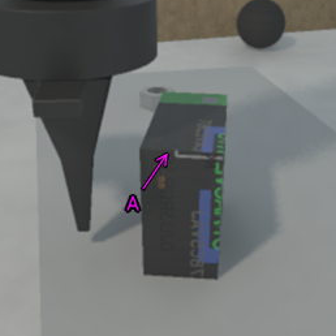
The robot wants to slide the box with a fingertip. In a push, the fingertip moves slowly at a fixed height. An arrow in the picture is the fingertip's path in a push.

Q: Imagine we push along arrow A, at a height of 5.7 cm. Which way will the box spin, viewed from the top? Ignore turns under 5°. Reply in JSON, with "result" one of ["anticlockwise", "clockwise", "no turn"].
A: {"result": "no turn"}
